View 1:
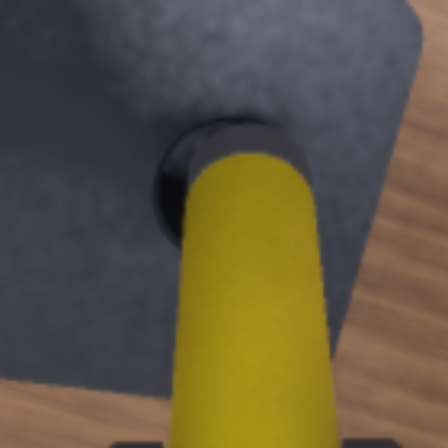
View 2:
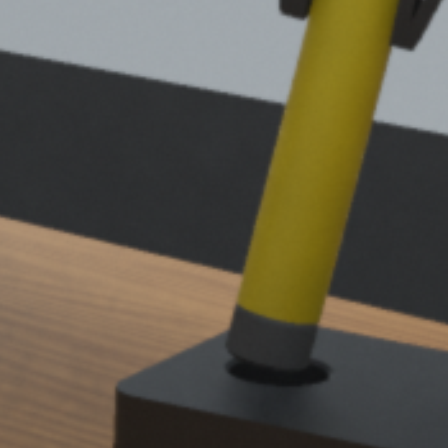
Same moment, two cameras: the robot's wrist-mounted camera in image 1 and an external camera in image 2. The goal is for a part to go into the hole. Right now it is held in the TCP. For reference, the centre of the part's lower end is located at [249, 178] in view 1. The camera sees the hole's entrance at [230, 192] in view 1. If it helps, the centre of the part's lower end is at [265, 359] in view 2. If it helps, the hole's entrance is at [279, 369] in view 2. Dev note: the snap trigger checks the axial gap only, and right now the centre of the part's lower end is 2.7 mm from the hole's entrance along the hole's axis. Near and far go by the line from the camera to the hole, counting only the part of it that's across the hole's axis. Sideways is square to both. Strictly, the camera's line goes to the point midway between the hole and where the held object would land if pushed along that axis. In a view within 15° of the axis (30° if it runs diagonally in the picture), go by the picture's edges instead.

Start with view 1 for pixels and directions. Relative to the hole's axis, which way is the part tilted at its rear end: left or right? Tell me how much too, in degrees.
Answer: 11 degrees left

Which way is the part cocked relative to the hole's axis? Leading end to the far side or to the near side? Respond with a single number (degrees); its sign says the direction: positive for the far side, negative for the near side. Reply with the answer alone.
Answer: -1

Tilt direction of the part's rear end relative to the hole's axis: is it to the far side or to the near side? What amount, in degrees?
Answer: 1 degree to the far side

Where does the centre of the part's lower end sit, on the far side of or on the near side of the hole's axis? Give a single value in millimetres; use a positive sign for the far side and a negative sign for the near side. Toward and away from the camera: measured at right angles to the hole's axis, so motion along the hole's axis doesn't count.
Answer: -1.9
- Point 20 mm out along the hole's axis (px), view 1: [255, 250]
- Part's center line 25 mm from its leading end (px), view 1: [250, 268]
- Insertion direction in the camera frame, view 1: [-0.17, -0.48, 0.86]
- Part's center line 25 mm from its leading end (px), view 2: [296, 239]
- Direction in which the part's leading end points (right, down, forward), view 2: [-0.27, 0.95, 0.15]
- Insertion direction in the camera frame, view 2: [-0.11, 0.97, 0.24]
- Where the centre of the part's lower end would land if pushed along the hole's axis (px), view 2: [264, 372]
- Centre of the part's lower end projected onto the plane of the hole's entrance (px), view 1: [246, 171]
